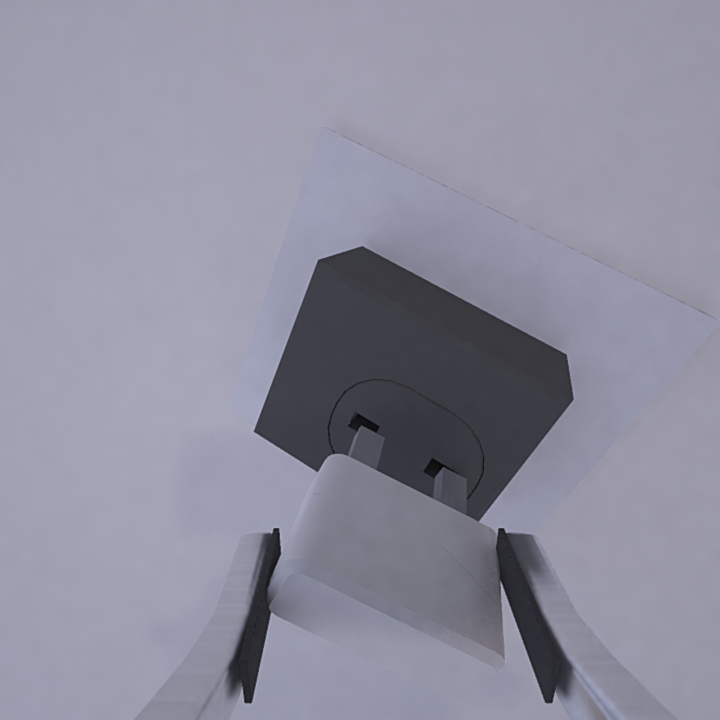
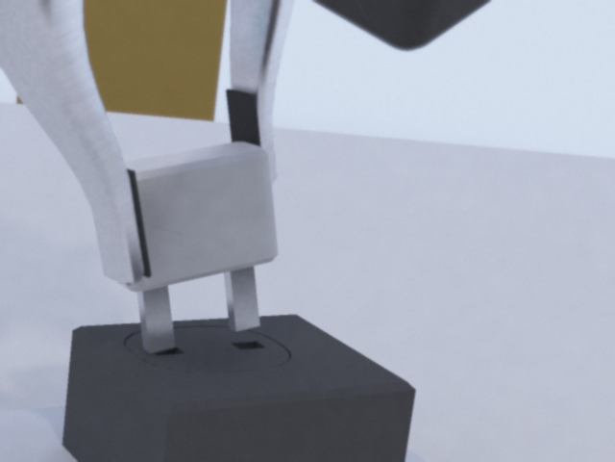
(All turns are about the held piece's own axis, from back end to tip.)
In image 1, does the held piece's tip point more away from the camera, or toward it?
Away

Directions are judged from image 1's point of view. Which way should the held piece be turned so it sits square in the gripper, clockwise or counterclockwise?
Counterclockwise

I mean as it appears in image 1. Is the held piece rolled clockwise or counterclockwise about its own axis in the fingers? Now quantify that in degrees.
24.6° clockwise
